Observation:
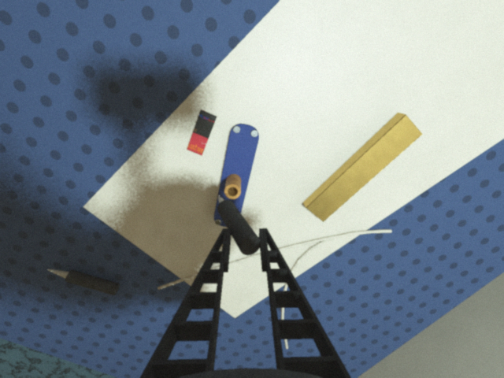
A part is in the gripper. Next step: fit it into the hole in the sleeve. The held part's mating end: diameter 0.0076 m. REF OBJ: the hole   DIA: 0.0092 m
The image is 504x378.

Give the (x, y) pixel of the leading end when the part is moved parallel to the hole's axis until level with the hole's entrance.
(219, 192)
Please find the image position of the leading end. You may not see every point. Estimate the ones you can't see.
(218, 196)
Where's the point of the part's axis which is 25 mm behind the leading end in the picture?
(226, 209)
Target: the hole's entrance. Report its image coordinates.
(232, 191)
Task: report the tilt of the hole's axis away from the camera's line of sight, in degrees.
25°
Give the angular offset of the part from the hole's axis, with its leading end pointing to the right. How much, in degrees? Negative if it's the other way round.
-19
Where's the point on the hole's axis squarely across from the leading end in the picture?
(232, 196)
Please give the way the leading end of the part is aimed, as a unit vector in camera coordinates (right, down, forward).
[-0.36, -0.36, 0.86]
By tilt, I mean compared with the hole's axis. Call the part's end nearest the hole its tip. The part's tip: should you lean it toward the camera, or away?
toward
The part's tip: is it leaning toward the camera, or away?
away
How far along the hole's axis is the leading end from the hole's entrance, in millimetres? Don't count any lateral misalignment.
8.8 mm
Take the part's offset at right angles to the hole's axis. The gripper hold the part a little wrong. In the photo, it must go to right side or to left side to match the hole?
Right side
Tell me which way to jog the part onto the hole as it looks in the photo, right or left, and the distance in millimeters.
Right, 11.4 millimeters
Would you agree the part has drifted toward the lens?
No
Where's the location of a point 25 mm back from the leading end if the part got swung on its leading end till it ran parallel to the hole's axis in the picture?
(215, 211)
